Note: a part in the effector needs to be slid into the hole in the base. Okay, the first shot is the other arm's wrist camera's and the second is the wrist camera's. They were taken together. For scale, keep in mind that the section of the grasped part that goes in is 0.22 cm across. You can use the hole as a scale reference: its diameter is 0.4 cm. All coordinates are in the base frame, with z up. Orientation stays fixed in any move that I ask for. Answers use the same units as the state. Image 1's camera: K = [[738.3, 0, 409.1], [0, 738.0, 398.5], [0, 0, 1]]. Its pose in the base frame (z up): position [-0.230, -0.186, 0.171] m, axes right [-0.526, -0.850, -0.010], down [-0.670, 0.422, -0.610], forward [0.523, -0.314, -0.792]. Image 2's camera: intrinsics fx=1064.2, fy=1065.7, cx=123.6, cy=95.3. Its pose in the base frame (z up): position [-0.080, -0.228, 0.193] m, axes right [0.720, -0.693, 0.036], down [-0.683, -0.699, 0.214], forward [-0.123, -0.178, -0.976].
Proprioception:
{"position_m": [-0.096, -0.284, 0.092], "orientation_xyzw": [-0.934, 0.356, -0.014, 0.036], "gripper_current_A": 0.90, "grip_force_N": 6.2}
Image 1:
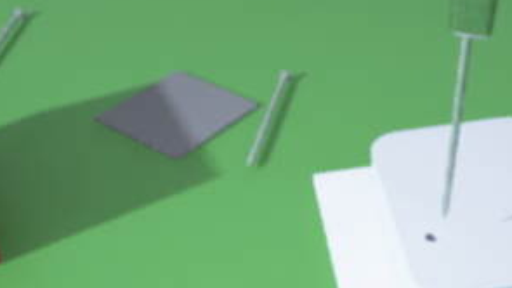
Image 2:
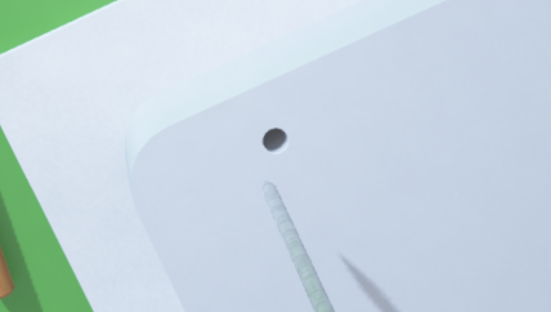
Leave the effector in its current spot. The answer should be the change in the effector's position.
[0.000, 0.000, 0.000]

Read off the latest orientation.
[-0.934, 0.356, -0.014, 0.036]

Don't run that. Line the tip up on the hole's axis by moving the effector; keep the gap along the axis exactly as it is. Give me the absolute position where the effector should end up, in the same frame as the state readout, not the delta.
[-0.091, -0.283, 0.092]
